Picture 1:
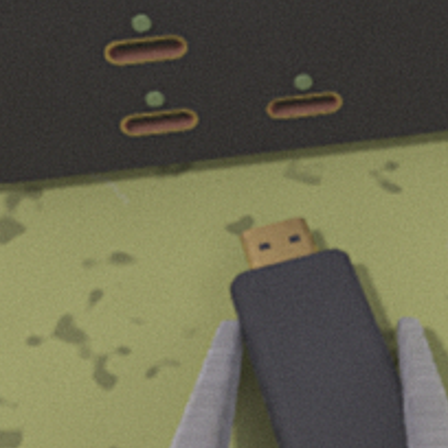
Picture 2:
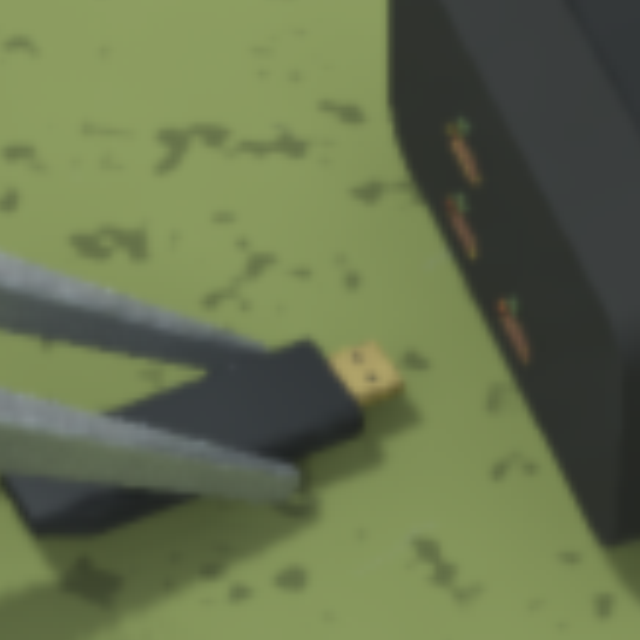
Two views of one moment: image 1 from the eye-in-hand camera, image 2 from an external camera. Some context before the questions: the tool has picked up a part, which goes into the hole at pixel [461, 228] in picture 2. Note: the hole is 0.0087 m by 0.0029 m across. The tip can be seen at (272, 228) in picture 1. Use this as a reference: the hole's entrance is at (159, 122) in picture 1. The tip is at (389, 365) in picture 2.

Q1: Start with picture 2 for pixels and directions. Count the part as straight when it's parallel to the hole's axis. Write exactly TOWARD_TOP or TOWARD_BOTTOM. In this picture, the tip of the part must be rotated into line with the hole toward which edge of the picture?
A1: TOWARD_BOTTOM
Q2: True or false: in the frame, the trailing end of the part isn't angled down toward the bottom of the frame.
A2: False
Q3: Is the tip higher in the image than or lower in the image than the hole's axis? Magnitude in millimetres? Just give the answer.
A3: Lower, 14 mm
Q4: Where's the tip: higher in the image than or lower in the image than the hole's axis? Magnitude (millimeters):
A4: Lower, 14 mm
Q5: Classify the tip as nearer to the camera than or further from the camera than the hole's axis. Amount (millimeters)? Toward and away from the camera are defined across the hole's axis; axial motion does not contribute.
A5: Nearer, 3 mm
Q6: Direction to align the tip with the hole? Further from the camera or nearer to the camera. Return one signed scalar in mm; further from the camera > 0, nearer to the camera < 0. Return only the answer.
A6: 3
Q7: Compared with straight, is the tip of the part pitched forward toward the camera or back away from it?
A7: The tip is pitched back away from the camera.
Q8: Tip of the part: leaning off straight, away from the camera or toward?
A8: Away
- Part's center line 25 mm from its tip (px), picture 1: (336, 401)
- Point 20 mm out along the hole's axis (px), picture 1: (168, 250)
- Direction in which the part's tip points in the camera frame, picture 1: [-0.31, -0.70, 0.65]
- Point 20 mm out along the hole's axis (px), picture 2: (300, 267)
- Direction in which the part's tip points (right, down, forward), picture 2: [0.89, -0.33, 0.32]
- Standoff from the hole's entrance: 13 mm
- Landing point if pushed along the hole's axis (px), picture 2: (495, 339)
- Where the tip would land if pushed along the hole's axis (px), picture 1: (260, 149)
